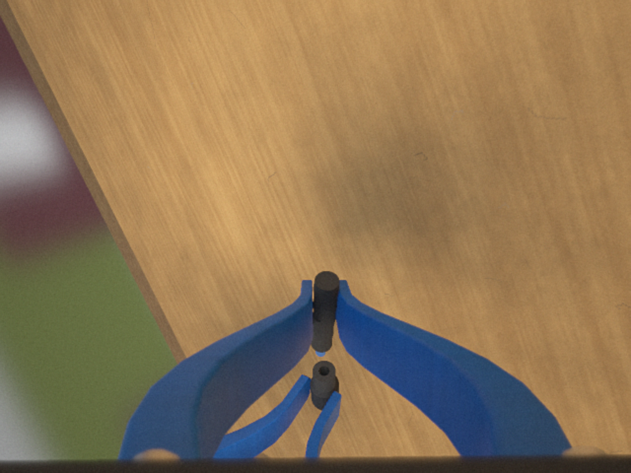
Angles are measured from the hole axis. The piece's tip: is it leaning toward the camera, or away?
away
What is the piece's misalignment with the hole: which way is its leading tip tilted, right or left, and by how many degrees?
Left, 4 degrees
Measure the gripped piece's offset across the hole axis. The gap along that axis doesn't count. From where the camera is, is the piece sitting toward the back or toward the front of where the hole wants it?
back
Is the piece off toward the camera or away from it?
away
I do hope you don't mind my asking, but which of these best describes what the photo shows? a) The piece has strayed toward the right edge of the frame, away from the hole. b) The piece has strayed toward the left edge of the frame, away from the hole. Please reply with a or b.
b
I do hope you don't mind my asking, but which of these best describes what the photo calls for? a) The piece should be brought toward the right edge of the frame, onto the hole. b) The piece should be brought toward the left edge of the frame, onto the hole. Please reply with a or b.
a
